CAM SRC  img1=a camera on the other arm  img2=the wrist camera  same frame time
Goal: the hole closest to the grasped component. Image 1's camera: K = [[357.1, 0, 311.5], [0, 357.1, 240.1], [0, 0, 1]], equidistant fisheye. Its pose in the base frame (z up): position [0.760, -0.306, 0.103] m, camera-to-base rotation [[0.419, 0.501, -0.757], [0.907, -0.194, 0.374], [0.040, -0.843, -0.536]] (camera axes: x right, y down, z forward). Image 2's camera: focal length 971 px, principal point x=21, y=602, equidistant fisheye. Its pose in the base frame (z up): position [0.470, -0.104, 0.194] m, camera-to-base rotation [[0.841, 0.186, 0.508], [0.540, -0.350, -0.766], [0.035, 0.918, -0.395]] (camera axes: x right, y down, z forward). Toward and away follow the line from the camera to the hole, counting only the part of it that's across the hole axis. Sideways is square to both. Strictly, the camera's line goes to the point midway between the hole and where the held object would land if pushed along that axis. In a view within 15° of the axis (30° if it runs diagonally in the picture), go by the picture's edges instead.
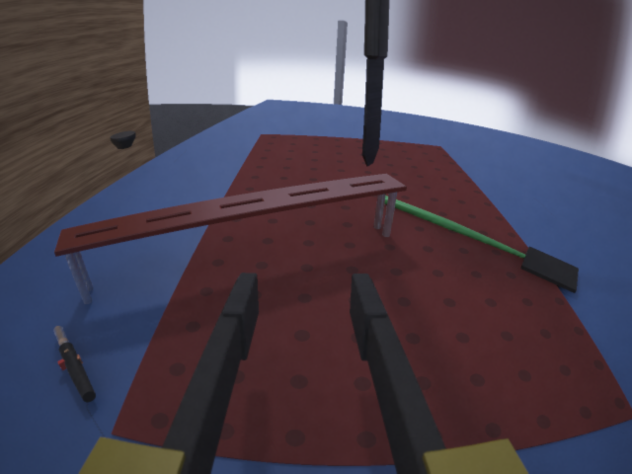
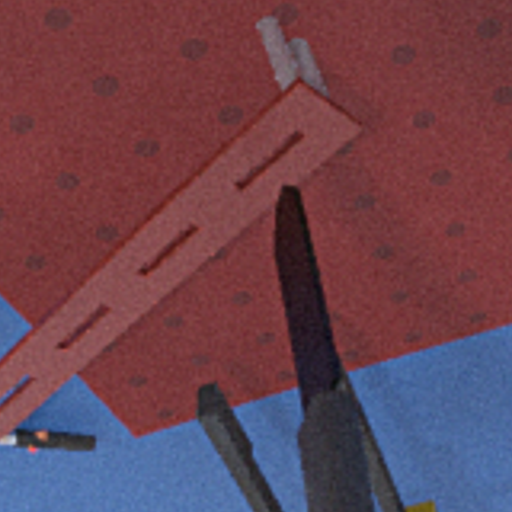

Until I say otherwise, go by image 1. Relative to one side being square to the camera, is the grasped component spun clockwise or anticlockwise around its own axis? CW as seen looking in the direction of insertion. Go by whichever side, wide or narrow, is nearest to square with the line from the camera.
clockwise
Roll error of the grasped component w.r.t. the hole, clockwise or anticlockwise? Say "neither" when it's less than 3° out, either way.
anticlockwise
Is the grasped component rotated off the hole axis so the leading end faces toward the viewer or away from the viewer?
toward
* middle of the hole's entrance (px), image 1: x=367, y=183
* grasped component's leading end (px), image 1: x=370, y=164
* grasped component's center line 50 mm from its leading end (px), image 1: x=375, y=76
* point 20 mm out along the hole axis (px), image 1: x=371, y=150
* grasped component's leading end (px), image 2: x=280, y=196
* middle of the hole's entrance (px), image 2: x=269, y=162
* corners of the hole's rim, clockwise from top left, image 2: x=234, y=186, x=297, y=131, x=305, y=137, x=242, y=192
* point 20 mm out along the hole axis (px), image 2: x=286, y=221
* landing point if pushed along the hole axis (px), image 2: x=270, y=162
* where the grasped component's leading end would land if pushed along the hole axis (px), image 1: x=367, y=183
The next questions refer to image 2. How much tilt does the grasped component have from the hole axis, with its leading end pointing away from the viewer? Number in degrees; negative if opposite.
1.9
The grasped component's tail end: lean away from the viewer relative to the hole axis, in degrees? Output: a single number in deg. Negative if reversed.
-1.9
